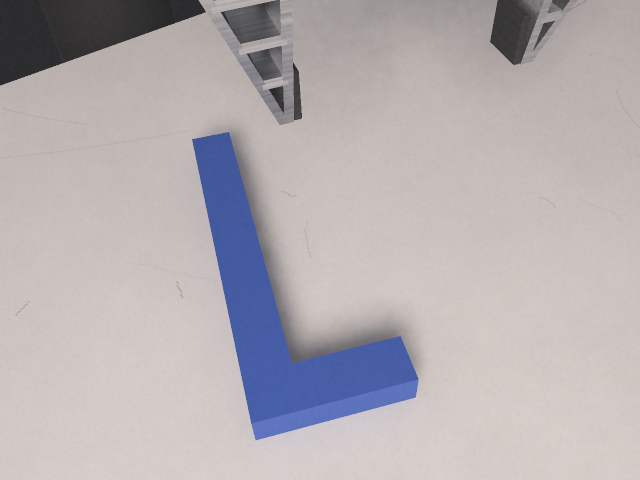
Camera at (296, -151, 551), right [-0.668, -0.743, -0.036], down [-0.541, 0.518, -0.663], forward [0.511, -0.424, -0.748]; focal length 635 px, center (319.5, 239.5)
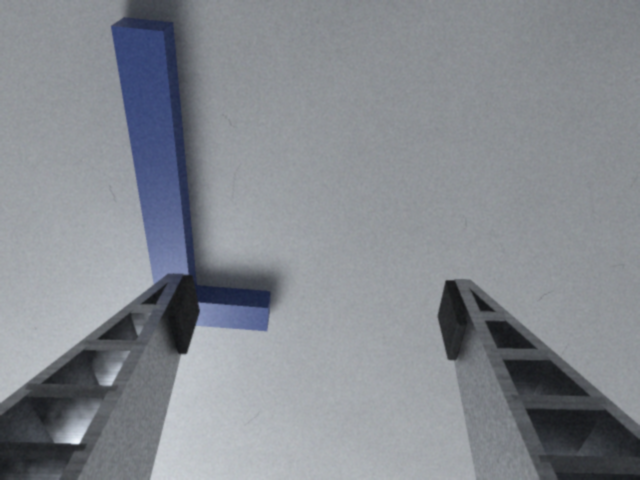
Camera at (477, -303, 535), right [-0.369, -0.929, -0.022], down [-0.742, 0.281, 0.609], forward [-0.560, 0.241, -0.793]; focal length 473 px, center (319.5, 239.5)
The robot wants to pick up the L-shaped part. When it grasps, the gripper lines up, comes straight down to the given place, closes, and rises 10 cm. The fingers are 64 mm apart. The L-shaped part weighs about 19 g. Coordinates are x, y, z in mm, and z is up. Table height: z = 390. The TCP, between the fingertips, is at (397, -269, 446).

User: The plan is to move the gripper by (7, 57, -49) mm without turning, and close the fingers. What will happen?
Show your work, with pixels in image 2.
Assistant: Open fingertips: (83, 226) and (258, 229)
Their height above the table: 7 mm
Way in: clear.
The fingers overlap it by 3 mm from their tips.
Width at the pads: 14 mm
Once gripped, the pads press on it head-on.
Weight: about 19 g
Center of mass: (181, 226), 4 mm horizontally from the middle of where it's gripped
The pads can hold that.
Answer: It's held firmly, and lifts cleanly.

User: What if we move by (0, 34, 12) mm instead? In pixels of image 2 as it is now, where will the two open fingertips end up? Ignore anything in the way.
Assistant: (75, 356) and (320, 361)
